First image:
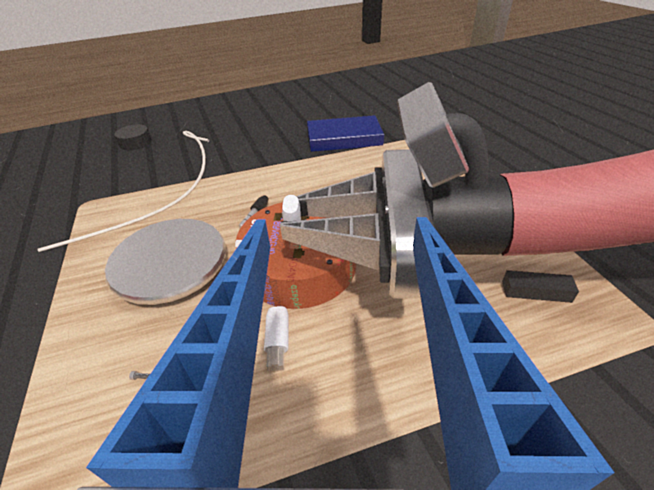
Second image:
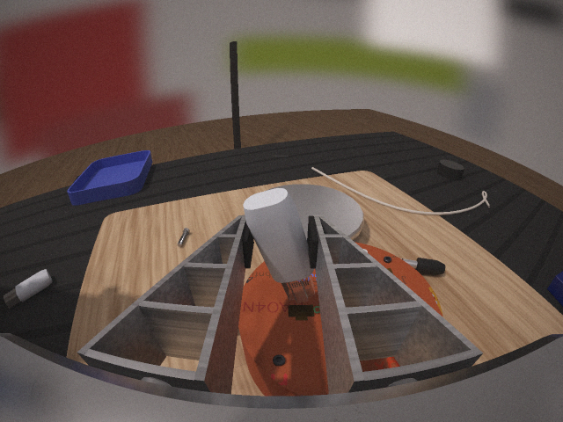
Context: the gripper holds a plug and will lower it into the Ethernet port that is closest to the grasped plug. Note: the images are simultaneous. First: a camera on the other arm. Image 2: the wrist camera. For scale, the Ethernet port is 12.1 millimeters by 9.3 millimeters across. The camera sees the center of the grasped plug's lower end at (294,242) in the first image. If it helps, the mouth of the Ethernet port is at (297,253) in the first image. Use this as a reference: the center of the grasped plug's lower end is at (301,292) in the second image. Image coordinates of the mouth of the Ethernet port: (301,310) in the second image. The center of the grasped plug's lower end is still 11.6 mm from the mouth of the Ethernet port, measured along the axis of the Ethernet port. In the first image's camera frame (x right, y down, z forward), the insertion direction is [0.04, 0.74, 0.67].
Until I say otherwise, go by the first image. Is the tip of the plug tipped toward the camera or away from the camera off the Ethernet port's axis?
Away

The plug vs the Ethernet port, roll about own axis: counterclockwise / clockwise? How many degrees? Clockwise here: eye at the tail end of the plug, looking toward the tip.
0°

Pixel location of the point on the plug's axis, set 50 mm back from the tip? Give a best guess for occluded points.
(290,204)

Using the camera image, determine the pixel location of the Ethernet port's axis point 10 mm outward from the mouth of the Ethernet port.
(296,244)

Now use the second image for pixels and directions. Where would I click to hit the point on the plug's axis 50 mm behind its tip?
(265,200)

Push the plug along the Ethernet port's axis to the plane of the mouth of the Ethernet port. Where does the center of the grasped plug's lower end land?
(300,308)

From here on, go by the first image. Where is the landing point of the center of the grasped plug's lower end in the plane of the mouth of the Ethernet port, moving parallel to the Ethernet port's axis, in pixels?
(296,253)
